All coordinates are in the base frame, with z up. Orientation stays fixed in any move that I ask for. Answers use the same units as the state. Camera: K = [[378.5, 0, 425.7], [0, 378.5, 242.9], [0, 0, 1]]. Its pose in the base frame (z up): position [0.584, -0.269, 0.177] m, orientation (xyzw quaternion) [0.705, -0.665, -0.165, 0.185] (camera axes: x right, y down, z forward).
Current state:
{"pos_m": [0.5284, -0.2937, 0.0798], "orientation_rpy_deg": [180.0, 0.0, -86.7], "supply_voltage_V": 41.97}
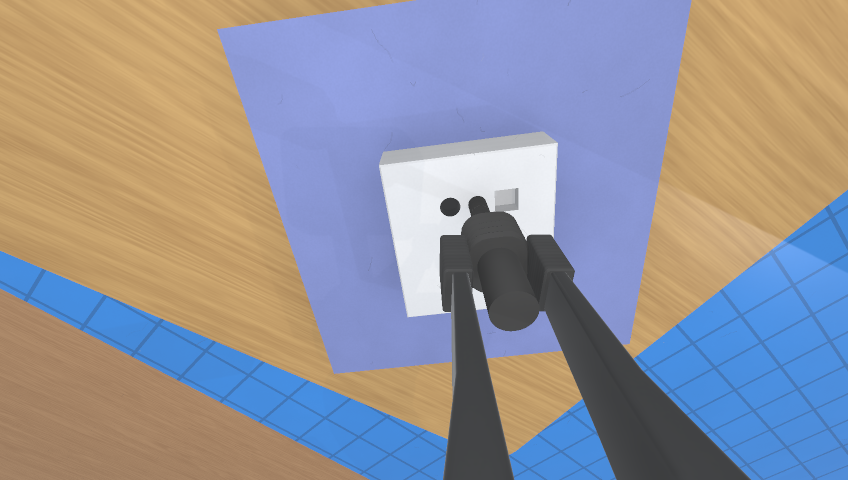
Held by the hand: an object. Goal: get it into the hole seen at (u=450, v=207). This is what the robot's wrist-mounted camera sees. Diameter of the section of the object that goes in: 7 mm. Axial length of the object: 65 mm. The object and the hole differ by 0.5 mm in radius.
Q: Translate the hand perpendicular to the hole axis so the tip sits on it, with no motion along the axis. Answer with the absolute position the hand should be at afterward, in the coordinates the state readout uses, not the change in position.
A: [0.5264, -0.2834, 0.0798]
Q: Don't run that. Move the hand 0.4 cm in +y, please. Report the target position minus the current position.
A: [0.0000, 0.0040, 0.0000]
